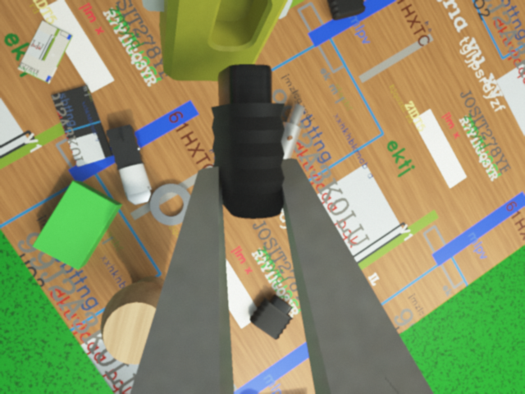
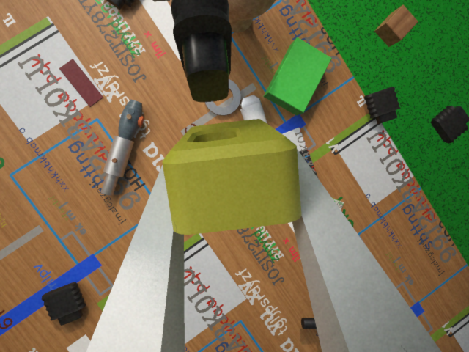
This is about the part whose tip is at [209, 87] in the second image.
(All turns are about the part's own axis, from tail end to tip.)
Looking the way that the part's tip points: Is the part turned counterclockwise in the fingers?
no

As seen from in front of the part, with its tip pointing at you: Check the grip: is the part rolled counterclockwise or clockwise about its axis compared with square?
counterclockwise

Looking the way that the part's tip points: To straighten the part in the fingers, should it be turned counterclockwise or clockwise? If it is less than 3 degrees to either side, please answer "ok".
counterclockwise
